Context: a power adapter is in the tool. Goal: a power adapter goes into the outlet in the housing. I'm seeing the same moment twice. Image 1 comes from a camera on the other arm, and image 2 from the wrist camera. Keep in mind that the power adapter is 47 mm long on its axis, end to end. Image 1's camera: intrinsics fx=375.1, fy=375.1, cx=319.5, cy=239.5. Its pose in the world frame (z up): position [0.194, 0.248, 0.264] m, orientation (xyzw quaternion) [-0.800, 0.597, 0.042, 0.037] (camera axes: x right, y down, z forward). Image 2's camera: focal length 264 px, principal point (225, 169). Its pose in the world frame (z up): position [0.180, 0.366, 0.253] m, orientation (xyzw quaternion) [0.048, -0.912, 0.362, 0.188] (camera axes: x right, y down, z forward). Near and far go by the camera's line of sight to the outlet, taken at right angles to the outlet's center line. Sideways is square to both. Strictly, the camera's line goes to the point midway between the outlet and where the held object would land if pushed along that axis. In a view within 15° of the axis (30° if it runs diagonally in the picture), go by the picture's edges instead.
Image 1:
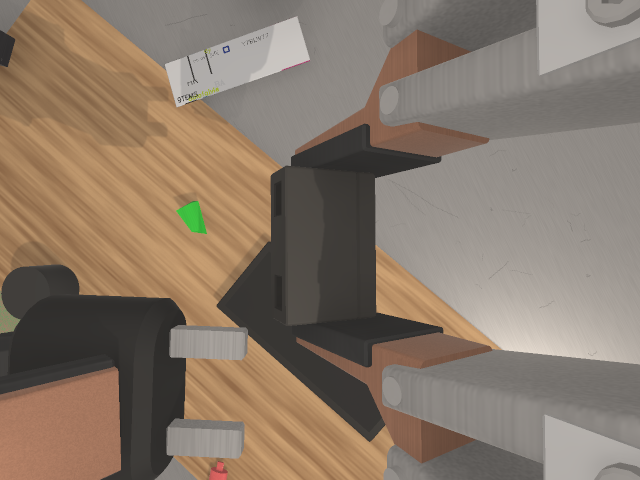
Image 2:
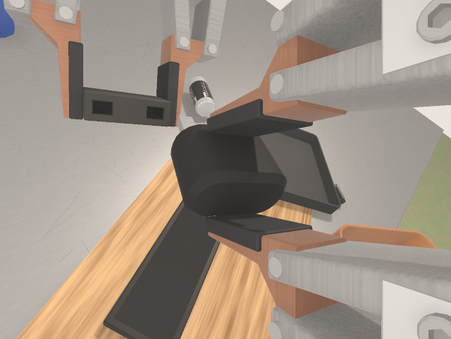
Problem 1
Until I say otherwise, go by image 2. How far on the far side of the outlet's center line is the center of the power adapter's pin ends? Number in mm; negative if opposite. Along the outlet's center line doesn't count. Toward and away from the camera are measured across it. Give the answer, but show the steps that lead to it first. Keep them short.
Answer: Image 2: tip at (206, 122), outlet at (130, 110)
Image 1: tip at (244, 391), outlet at (277, 245)
Let g be the gap along the axis, d the offset away from image 2's camera, and s the offset downward in image 2
s ≈ -12.6 mm
In image 2 it looks 27.9 mm out along the axis: 0.21 g + 0.95 d + 0.24 s = 27.9
In image 1 it looks 7.7 mm out along the axis: 0.95 g + 0.12 d + 0.28 s = 7.7
Solving: g = 7.9 mm, d = 30.8 mm
So: 30.8

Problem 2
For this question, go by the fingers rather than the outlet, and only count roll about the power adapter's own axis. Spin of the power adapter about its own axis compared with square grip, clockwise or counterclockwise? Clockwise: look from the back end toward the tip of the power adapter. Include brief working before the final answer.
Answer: Across its tip, its midline runs from (177, 118) to (232, 125)
Square in the fingers, that would run from (177, 119) to (232, 125)
So it's rolled about 2° clockwise
So: Clockwise

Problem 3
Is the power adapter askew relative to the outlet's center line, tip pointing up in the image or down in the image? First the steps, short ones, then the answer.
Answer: Tip at (206, 122)
30 mm back along its center line: (226, 166)
If it were straight, that would be at (237, 136)
The difference has a component of 31.7 px down in the image
At about 2.55 px/mm, that's 31.7 / 2.55 = 12.4 mm
Its back end leans asin(12.4 / 30) = 24° that way, so its tip points up in the image
So: Up
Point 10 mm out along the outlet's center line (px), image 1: (235, 245)
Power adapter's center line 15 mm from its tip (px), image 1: (179, 388)
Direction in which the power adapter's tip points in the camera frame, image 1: [1.00, 0.04, -0.02]
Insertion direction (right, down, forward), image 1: [0.91, 0.00, 0.41]
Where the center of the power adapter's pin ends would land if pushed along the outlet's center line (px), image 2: (199, 119)
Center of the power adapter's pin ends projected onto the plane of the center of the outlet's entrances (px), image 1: (277, 386)
